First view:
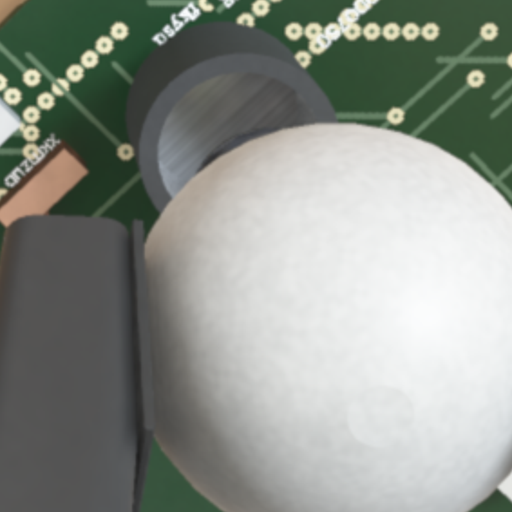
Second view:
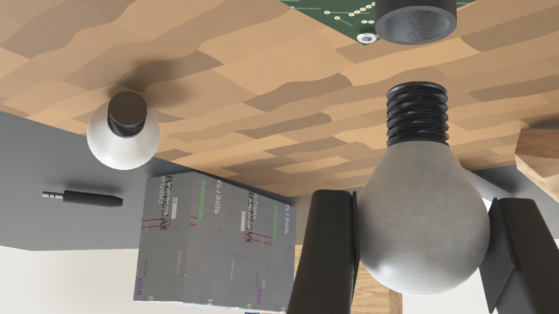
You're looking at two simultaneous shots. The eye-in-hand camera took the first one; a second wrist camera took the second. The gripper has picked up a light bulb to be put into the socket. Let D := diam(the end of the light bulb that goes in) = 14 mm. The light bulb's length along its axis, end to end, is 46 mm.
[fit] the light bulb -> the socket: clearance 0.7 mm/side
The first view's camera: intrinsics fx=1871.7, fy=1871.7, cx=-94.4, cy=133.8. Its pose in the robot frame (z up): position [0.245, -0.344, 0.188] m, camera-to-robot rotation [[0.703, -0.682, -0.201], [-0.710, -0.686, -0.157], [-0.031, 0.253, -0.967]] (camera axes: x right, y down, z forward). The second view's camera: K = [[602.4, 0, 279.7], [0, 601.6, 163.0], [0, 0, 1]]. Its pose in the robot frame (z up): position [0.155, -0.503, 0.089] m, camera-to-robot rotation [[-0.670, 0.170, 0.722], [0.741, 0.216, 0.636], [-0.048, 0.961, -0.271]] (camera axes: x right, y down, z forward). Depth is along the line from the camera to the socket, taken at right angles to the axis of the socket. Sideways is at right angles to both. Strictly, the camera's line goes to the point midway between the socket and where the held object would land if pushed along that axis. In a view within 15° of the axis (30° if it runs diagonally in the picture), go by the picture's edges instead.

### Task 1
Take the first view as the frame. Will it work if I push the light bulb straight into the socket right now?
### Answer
Yes. It's lined up and straight, so guide it straight in.
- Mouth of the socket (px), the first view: (240, 151)
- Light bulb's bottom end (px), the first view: (266, 202)
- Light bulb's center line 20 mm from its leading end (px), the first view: (307, 279)
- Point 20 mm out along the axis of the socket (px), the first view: (273, 214)
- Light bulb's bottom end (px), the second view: (416, 92)
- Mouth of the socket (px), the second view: (415, 26)
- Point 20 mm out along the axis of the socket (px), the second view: (416, 105)
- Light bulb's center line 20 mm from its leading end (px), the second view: (418, 176)
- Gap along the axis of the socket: 16.6 mm
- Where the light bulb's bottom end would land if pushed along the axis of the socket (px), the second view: (415, 26)
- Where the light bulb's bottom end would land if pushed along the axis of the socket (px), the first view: (239, 151)
